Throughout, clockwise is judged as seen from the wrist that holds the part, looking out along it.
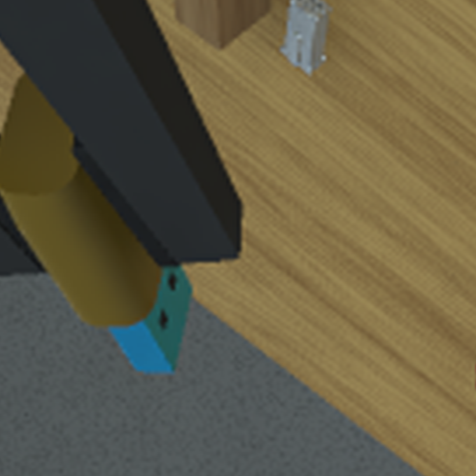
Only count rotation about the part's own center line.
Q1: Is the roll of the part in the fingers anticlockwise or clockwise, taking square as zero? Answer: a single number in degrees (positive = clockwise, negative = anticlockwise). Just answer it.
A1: 5
